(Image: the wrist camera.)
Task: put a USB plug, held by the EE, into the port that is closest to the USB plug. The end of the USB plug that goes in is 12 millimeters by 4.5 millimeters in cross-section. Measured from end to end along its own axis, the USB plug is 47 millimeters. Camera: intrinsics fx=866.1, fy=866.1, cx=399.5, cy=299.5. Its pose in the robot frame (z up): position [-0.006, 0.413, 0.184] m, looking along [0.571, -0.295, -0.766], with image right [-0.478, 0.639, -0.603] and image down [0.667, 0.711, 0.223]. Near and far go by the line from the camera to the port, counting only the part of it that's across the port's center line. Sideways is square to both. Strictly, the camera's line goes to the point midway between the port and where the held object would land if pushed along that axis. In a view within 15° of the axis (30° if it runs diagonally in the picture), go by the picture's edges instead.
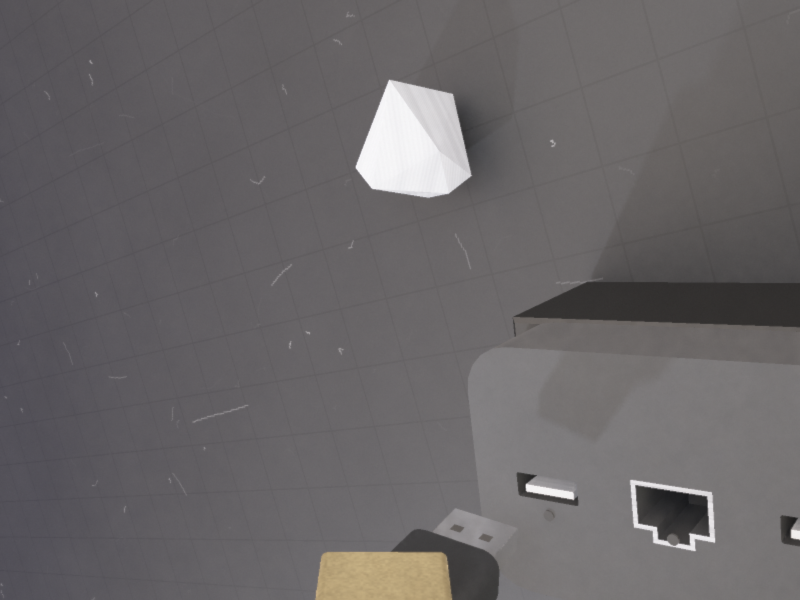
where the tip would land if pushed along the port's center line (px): (525, 496)
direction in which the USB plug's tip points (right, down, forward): [0.51, -0.26, 0.82]

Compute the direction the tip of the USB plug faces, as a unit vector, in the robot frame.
[0.05, -0.10, -0.99]
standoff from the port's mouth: 14 mm

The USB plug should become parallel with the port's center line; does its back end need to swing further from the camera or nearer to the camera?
further

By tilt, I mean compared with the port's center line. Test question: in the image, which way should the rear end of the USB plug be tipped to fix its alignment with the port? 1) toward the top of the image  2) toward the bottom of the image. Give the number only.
1
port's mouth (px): (546, 488)

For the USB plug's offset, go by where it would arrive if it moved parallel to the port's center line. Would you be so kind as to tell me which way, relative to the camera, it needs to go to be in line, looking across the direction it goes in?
Toward the camera

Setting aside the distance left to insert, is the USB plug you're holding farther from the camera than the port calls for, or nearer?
Farther

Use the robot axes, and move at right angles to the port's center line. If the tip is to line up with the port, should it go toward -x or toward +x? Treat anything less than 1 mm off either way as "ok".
-x

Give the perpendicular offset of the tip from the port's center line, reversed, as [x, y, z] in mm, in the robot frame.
[-4.9, 1.7, 0.0]

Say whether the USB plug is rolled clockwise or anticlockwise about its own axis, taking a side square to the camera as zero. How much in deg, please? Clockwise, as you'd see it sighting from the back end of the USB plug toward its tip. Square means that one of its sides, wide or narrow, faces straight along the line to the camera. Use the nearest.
32° anticlockwise

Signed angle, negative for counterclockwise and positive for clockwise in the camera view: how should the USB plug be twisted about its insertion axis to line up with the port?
-11°

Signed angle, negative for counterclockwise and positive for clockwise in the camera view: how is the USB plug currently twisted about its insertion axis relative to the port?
11°
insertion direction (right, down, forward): [0.60, -0.22, 0.77]
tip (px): (485, 528)
